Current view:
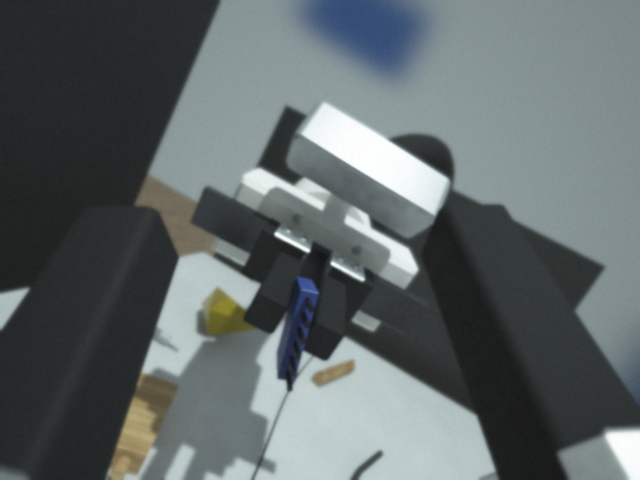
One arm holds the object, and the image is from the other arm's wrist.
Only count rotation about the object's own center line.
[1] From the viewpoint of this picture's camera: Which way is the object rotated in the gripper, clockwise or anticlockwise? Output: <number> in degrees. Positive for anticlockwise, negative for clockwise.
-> 13
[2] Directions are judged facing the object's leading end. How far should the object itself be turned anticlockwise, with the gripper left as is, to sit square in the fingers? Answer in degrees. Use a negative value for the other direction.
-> -13
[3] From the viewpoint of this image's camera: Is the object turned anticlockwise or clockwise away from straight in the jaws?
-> anticlockwise
